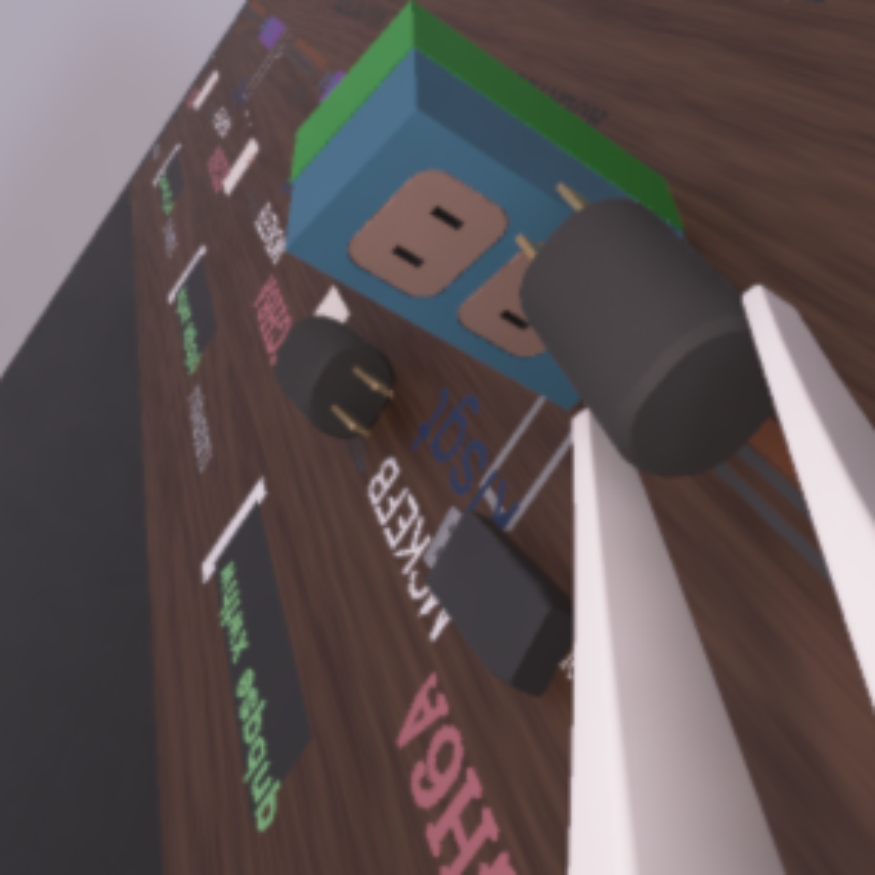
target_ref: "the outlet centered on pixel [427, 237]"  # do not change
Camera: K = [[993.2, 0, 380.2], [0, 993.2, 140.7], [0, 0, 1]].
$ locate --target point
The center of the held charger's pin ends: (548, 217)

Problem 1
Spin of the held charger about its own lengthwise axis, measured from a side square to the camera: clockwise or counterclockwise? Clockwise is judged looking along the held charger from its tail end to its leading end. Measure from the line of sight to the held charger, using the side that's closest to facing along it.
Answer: counterclockwise

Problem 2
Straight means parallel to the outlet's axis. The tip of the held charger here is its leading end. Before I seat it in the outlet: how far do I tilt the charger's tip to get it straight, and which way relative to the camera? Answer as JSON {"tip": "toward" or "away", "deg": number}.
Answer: {"tip": "toward", "deg": 5}

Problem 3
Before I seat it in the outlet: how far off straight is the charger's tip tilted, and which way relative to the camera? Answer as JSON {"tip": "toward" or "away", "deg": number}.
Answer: {"tip": "away", "deg": 5}

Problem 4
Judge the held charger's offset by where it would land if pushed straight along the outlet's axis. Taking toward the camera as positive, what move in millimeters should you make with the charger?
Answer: -5.1 mm

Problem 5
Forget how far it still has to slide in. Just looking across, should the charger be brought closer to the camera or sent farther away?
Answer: farther away

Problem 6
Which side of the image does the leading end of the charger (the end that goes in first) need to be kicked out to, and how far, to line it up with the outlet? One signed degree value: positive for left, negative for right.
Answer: -17°

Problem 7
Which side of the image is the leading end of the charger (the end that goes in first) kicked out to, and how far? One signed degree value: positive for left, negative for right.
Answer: 17°

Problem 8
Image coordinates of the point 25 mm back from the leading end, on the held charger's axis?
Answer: (610, 288)

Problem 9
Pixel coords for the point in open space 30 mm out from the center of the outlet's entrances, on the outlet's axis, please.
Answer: (433, 346)

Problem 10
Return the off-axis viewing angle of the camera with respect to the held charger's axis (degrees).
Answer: 40

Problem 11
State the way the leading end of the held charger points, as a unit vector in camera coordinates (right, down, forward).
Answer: [-0.28, -0.43, 0.86]

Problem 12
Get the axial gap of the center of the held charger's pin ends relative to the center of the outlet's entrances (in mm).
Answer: 4.3

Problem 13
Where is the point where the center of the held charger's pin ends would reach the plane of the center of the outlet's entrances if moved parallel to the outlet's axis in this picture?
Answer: (545, 203)
